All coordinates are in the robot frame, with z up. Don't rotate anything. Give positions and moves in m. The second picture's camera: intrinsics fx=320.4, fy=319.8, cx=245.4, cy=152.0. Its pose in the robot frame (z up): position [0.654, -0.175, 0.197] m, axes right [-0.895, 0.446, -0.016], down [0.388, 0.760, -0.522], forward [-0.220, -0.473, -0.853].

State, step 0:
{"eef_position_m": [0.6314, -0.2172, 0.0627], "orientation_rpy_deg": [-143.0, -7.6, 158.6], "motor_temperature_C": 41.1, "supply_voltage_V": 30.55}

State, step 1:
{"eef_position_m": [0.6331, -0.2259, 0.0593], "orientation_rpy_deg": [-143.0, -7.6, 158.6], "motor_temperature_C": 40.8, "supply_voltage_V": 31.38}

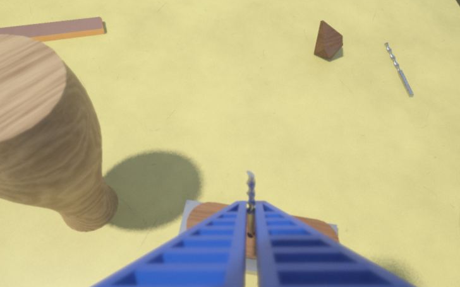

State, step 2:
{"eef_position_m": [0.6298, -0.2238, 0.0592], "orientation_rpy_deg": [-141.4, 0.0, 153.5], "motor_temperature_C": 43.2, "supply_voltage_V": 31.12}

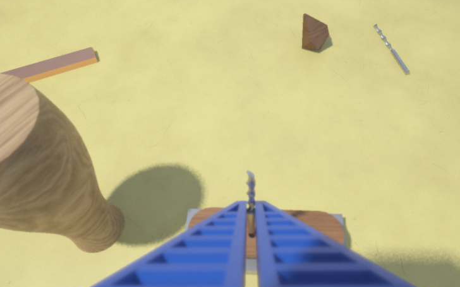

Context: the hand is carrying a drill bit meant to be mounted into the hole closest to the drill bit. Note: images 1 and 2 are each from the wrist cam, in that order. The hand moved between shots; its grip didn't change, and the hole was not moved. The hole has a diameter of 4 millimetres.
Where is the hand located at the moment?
[0.6298, -0.2238, 0.0592]
